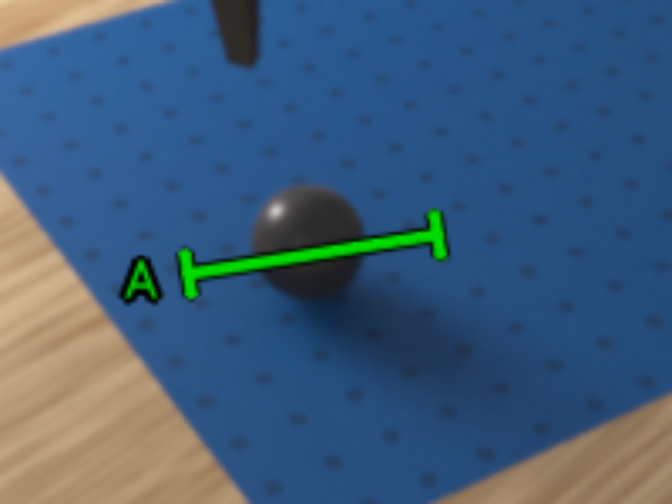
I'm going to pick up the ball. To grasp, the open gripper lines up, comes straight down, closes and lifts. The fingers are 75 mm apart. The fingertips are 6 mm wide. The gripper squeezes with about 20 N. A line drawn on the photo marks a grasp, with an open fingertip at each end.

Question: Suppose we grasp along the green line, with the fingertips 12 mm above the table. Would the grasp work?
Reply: Yes
